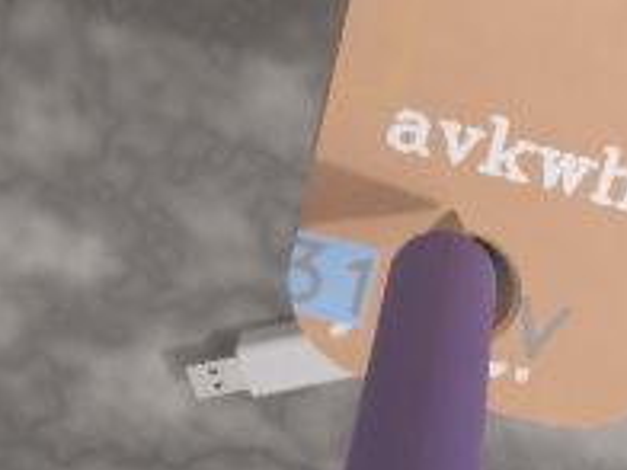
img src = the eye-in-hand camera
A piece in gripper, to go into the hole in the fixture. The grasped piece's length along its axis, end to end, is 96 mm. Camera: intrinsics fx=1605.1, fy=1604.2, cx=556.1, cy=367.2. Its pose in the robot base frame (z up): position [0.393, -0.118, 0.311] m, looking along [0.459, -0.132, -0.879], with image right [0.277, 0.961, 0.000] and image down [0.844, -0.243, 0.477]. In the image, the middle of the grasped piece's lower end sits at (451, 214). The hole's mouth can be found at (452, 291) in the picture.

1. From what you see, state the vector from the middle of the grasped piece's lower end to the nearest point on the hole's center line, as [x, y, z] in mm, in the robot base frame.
[9.5, -3.1, 0.0]

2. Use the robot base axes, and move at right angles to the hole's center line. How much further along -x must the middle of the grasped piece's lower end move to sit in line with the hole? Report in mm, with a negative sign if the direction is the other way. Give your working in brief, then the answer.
Move right ≈ 1.2 mm, along [0.42, 0.91, 0.00]
Move farther from the camera ≈ 9.9 mm, along [0.91, -0.42, 0.00]
x: 1.2 × 0.42 + 9.9 × 0.91 = 9.5 mm
=> -9.5

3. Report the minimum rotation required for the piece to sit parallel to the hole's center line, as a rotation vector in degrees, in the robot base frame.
[0, 1, 0]

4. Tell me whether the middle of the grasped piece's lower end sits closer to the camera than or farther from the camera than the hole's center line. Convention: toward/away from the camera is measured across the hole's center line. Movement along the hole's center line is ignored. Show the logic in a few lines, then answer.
Leading end at (451, 214), hole at (452, 291)
Gap along the axis ≈ 2.0 mm
Pushed straight in, it lands at (453, 207)
Its miss has a component of 83.5 px closer to the camera
Scale that way ≈ 8.4 px/mm
Offset = 83.5 / 8.4 = 9.9 mm
=> closer
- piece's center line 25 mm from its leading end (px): (436, 318)
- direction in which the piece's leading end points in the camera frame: [0.00, -0.47, 0.88]
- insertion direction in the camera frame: [0.00, -0.48, 0.88]
